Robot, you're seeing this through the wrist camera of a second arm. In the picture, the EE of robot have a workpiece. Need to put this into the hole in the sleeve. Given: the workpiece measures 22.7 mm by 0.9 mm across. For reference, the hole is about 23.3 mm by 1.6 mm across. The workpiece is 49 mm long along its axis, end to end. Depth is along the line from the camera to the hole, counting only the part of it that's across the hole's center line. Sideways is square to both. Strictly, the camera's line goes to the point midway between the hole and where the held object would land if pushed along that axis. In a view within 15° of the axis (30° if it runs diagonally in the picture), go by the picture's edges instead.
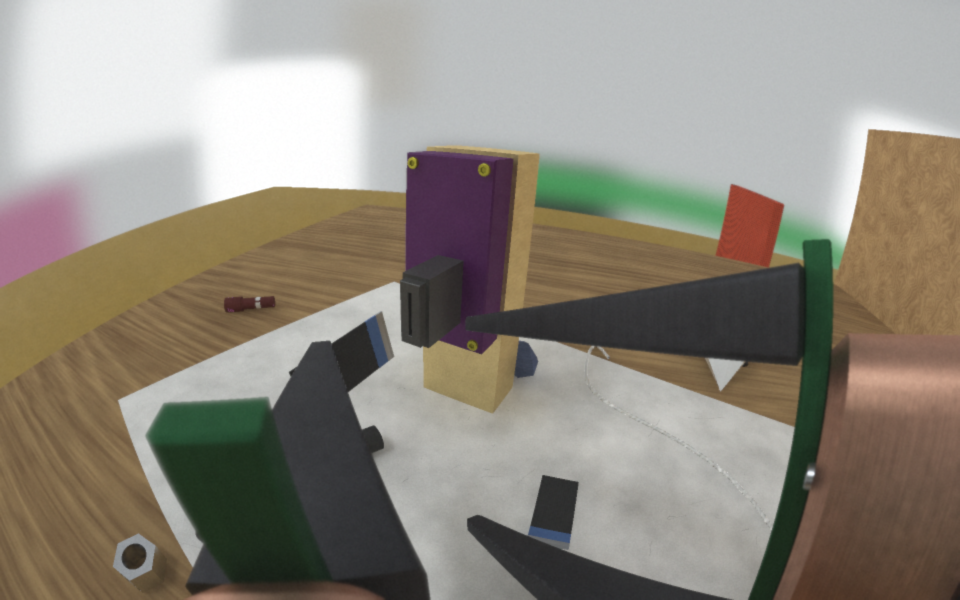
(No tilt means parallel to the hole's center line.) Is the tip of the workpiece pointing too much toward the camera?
Yes

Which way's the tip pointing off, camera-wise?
Toward the camera.

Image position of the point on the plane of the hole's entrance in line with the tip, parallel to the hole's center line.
[418, 313]

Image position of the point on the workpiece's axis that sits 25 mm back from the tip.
[346, 364]

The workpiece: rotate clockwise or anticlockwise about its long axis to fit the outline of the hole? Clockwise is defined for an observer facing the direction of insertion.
clockwise

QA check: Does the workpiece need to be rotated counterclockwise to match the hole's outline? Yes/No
No

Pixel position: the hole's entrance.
[409, 315]

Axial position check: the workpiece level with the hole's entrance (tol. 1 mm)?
no

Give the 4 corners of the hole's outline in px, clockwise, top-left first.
[408, 292], [410, 293], [411, 336], [408, 335]

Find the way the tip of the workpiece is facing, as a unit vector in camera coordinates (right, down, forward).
[0.52, -0.42, 0.75]

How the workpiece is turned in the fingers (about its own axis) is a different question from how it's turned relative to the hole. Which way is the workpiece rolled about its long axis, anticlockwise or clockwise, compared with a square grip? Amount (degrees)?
anticlockwise, 6 degrees

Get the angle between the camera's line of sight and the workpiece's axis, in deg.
55 degrees

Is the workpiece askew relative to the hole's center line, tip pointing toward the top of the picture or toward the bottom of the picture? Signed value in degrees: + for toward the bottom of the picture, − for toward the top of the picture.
-1

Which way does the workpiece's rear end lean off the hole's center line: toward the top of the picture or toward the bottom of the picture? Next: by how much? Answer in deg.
down, 1 degree

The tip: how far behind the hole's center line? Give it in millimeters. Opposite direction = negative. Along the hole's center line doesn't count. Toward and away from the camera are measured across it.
-5.4

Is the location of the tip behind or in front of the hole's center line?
in front

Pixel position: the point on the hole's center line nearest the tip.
[378, 335]

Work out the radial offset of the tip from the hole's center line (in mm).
5.7 mm
